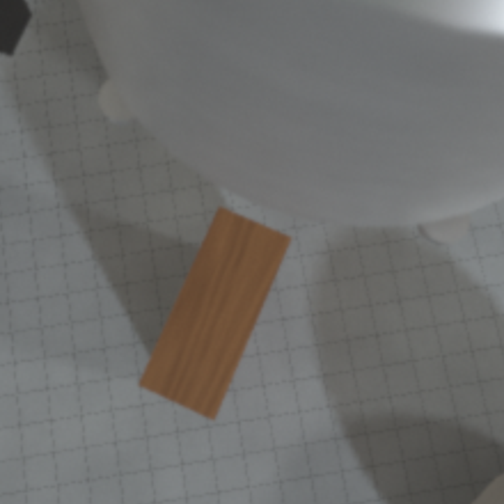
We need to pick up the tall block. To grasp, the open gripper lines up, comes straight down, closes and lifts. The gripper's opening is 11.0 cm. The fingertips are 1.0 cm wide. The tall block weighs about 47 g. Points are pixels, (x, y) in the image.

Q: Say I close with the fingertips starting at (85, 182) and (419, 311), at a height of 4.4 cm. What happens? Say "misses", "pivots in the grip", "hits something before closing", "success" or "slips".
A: success
